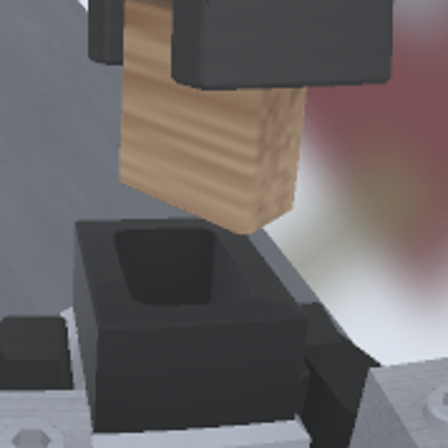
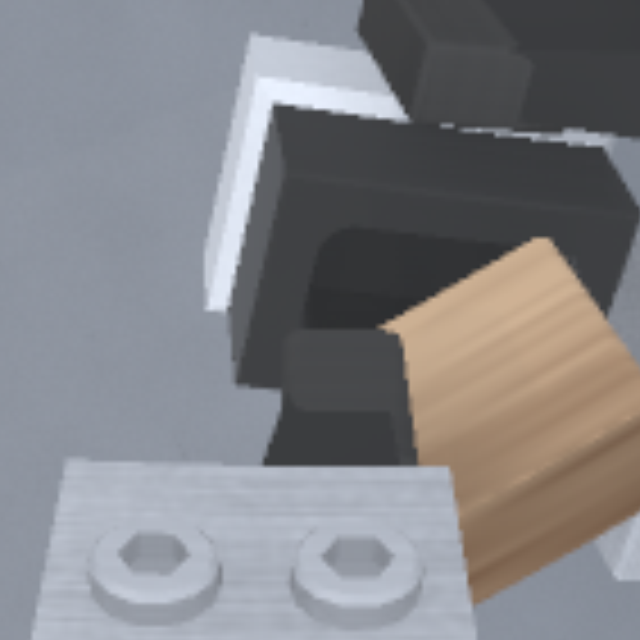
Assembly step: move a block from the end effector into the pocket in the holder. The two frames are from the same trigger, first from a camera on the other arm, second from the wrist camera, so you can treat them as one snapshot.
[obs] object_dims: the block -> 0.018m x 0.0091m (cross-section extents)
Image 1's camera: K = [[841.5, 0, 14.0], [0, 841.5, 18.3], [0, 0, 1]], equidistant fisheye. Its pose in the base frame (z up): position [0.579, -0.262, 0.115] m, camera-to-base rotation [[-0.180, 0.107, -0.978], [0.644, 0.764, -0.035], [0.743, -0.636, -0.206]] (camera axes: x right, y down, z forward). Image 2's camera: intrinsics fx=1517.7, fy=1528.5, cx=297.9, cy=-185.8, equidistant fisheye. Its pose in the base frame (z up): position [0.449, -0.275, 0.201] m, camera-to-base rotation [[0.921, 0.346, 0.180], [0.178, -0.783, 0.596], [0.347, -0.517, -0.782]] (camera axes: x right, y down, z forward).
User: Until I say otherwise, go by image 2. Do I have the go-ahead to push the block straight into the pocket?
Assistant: No. Swing the block's rear end 7° left and 4° to the near side, pivoting on its leading end. Twist it 39° clockwise, as seen from its rear end. Move the block 2.3 mm to the far side. Then guide it straight in.

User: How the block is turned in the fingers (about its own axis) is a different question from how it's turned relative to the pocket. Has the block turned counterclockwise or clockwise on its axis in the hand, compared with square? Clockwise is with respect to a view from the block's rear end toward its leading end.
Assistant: Counterclockwise
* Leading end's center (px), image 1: [203, 195]
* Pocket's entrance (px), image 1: [177, 262]
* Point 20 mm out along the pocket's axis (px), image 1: [185, 81]
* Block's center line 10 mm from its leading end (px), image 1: [210, 108]
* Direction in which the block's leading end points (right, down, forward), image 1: [0.01, 0.97, 0.25]
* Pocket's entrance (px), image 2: [439, 306]
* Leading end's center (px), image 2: [461, 331]
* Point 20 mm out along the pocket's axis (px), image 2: [489, 461]
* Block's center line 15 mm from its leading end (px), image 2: [532, 456]
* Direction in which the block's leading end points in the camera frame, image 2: [-0.23, -0.28, 0.93]
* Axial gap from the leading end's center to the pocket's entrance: 7.5 mm
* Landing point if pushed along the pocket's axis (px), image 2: [444, 279]
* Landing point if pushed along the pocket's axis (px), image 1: [199, 260]

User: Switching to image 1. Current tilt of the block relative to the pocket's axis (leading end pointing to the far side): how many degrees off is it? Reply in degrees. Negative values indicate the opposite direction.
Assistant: 8
